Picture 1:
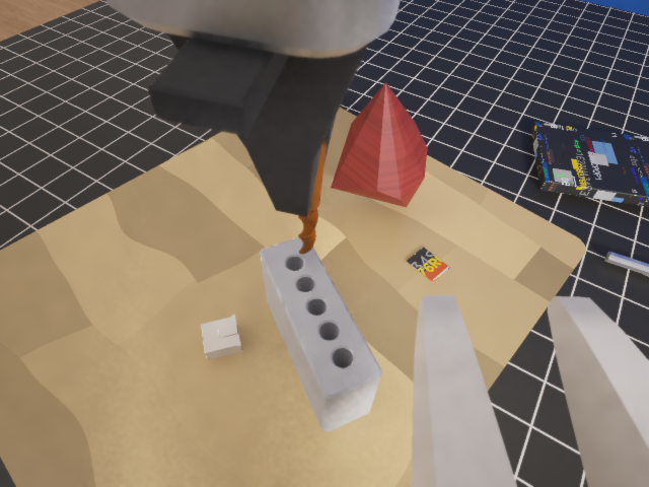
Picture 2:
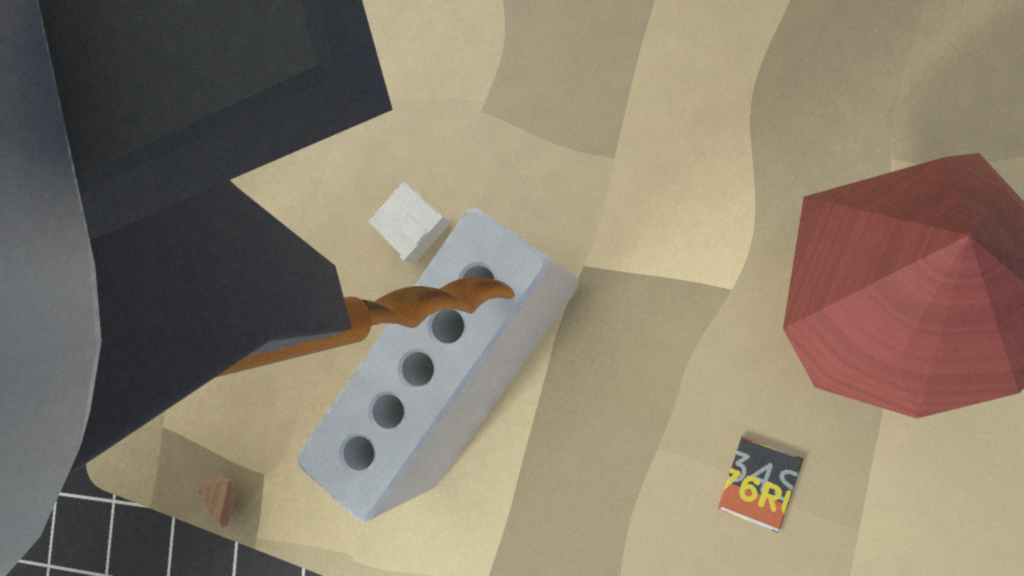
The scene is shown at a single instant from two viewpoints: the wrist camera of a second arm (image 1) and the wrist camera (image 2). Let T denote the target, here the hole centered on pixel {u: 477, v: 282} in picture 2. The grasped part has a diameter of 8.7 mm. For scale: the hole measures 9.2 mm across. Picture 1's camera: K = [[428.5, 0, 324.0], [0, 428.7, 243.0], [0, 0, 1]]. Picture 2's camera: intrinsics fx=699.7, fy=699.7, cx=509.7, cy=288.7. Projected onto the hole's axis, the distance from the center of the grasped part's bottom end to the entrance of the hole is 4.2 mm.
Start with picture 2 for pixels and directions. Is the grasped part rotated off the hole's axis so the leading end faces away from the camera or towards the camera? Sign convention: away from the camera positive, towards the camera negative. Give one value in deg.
-11

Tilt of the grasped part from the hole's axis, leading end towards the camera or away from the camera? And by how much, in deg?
11° towards

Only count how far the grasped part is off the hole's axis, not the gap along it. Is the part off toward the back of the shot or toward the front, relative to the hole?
Toward the front
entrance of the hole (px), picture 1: (294, 262)
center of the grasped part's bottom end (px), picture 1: (306, 249)
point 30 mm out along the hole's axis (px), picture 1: (292, 223)
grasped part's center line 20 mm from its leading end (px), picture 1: (307, 234)
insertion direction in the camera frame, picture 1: [-0.02, 0.64, 0.77]
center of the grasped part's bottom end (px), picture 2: (500, 289)
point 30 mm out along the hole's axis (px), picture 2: (435, 268)
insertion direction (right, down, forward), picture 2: [0.26, 0.09, 0.96]
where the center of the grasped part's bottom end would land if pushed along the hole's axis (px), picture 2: (505, 290)
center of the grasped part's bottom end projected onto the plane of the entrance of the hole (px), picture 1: (306, 254)
